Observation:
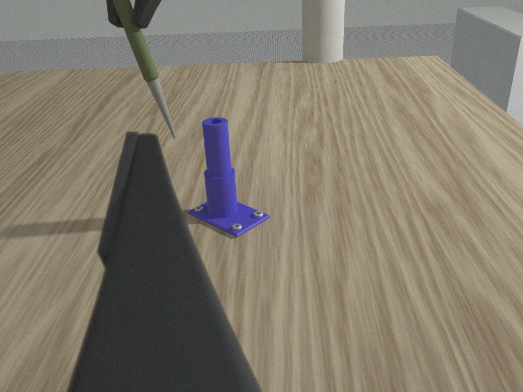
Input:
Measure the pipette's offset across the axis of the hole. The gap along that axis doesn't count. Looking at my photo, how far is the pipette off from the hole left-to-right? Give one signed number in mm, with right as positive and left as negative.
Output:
-23.0 mm

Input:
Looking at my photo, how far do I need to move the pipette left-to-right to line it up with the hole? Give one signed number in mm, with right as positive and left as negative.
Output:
+23.0 mm

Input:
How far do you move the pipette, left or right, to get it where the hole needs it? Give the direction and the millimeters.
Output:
23.0 mm right

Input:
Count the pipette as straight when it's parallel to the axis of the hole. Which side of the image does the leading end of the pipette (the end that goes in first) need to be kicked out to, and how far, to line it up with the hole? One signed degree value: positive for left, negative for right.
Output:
13.1°

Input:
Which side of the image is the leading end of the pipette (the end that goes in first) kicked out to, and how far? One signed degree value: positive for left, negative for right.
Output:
-13.1°

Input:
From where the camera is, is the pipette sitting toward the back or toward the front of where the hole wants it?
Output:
front

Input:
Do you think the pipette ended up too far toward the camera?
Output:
Yes

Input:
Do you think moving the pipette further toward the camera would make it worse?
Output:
Yes
